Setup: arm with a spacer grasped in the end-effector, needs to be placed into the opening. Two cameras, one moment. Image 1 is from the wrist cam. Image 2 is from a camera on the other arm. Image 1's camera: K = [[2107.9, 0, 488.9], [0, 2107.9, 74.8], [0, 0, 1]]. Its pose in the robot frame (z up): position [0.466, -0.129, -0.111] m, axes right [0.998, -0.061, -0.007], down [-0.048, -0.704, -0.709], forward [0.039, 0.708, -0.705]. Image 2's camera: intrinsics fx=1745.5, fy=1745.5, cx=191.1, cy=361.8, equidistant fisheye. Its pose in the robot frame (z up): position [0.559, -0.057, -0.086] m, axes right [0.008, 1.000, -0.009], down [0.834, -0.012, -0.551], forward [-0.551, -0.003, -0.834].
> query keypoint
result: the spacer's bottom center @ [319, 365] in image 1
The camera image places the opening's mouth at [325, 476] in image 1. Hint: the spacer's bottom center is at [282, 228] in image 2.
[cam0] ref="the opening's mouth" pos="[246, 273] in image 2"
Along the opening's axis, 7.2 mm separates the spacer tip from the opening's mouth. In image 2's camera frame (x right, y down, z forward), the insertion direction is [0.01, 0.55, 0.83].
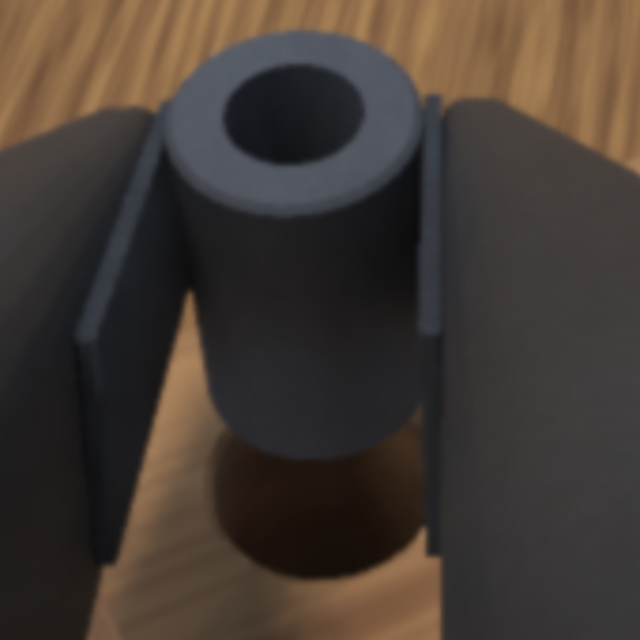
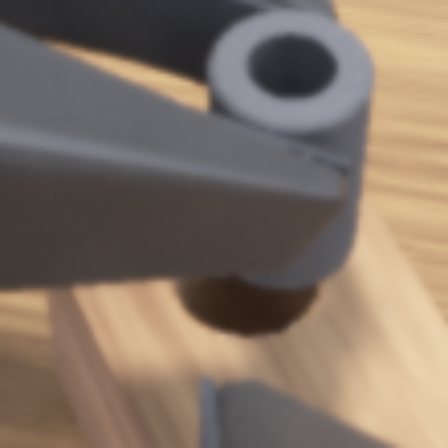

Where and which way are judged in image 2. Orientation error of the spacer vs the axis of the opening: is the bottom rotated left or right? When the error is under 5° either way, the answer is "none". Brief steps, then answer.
Bottom at [282, 228]
20 mm back along its center line: [290, 83]
If it were straight, that would be at [290, 83]
The difference has a component of 0.6 px right
At about 11.83 px/mm, that's 0.6 / 11.83 = 0.1 mm
Its rear end leans asin(0.1 / 20) = 0° that way
Answer: none

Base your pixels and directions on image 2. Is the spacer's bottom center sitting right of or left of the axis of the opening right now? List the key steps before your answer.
Bottom at [282, 228], opening at [246, 273]
Gap along the axis ≈ 7.2 mm
Pushed straight in, it lands at [280, 274]
Its miss has a component of 33.6 px right
Scale that way ≈ 10.32 px/mm
Offset = 33.6 / 10.32 = 3.3 mm
Answer: Right
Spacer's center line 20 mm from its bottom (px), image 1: [296, 141]
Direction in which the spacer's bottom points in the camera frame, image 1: [0.01, 0.71, 0.70]
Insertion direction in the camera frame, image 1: [0.01, 0.71, 0.71]
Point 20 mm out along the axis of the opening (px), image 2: [250, 138]
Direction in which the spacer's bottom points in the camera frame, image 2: [0.01, 0.55, 0.83]
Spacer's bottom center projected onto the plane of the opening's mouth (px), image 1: [326, 434]
